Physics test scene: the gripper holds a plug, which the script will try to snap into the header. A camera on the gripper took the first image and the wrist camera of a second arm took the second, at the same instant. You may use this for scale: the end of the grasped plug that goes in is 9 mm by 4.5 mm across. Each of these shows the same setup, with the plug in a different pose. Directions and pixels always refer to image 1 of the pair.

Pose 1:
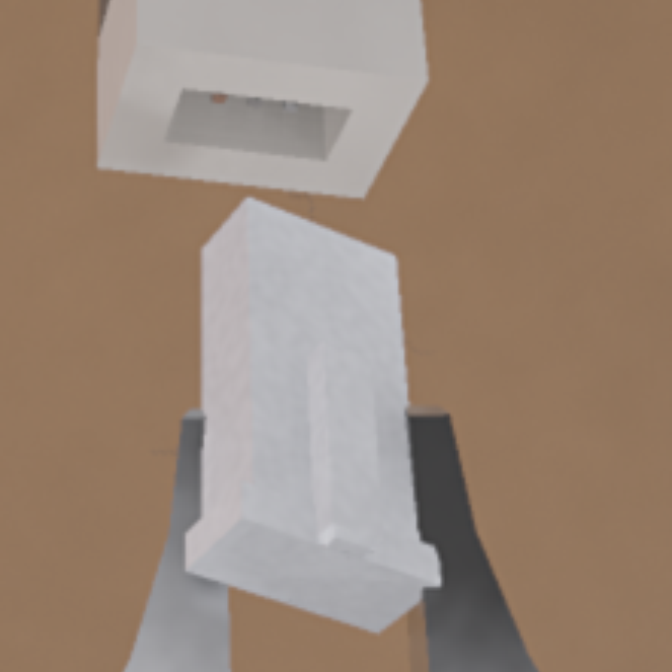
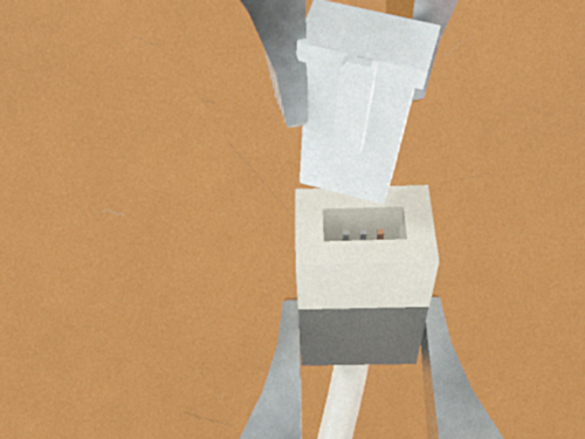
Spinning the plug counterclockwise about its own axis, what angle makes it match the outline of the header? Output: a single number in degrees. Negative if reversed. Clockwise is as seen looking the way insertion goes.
17
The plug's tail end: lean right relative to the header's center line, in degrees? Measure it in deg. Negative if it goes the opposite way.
-1

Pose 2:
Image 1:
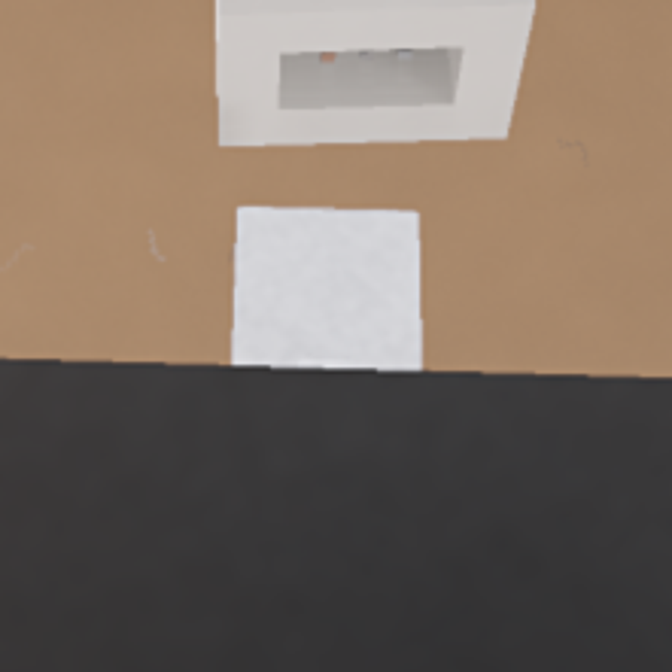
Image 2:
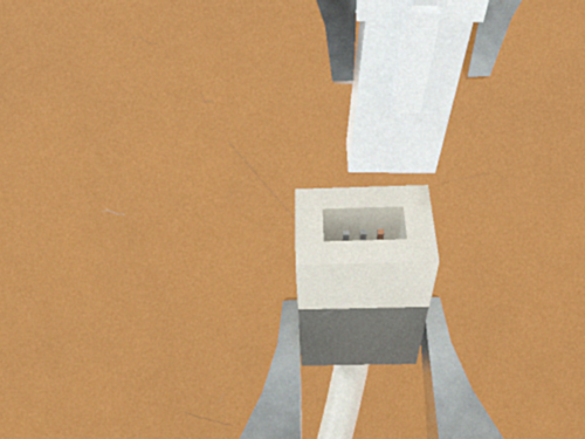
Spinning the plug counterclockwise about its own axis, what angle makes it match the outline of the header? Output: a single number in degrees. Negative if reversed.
0
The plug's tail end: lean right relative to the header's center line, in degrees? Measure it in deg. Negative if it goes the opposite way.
-3

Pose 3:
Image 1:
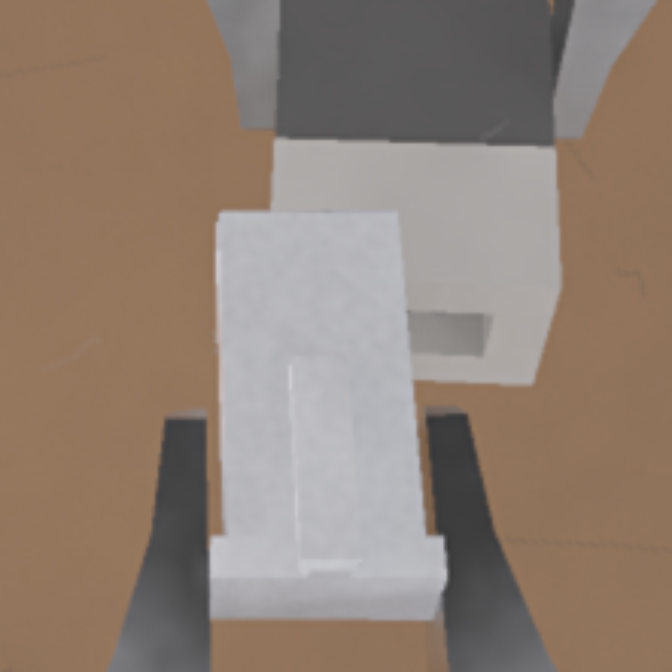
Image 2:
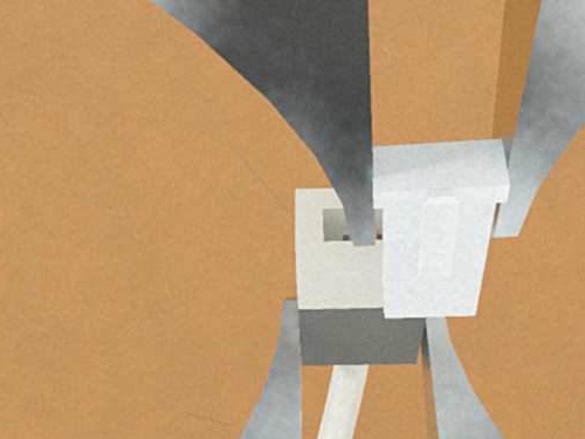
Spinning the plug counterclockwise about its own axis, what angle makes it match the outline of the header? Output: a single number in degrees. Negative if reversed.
2
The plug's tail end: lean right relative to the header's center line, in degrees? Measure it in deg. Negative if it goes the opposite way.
4

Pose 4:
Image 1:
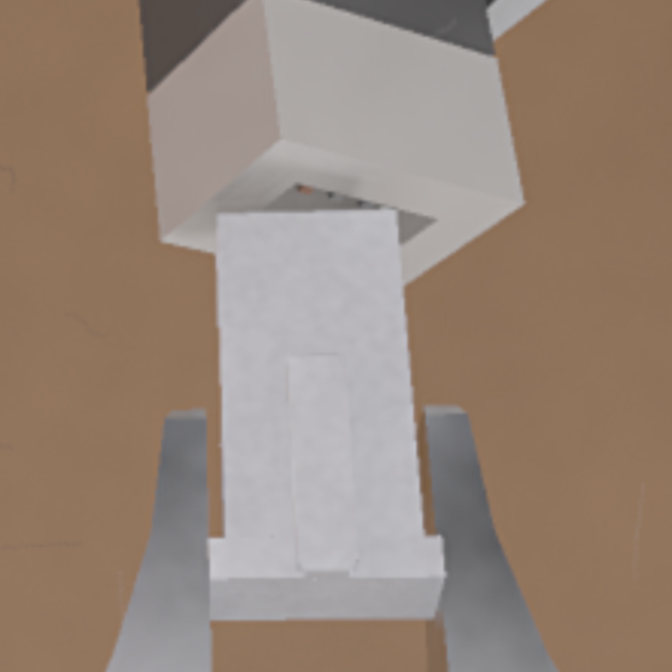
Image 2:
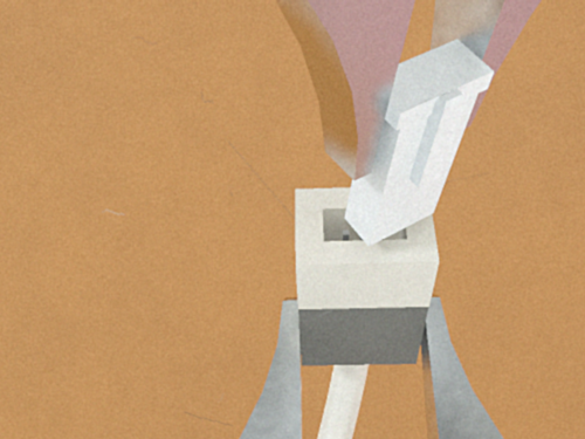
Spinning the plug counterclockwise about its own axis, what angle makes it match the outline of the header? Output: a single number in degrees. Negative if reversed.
-33
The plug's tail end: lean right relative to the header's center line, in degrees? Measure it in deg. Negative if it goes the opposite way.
-4

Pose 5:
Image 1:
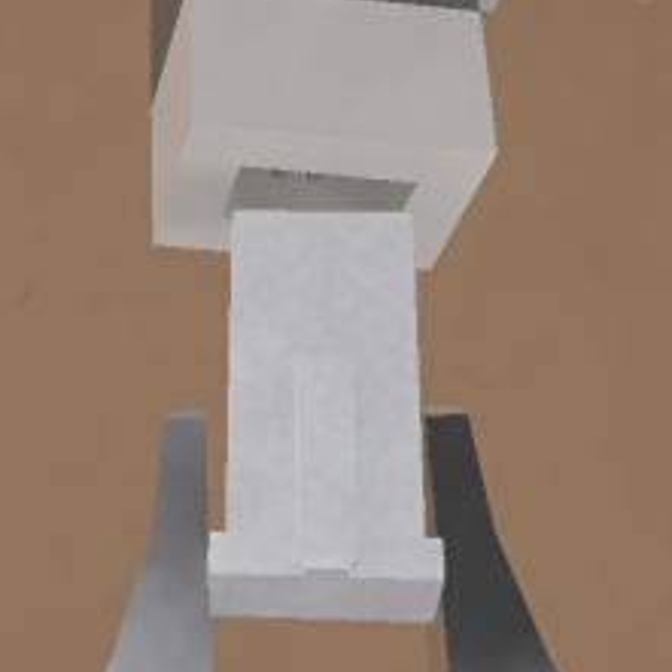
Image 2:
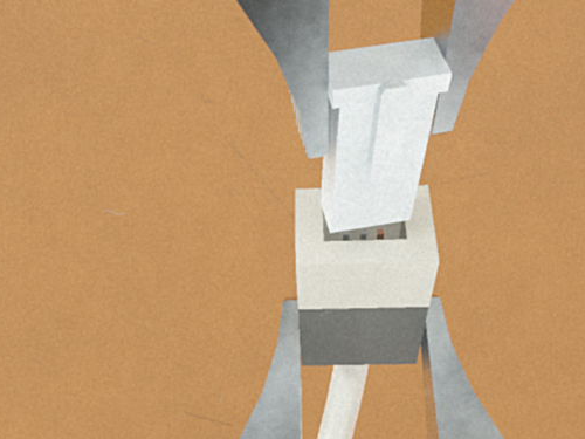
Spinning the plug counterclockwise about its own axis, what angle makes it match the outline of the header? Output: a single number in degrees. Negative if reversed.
-12
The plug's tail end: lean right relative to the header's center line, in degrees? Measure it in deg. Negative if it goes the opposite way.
-2
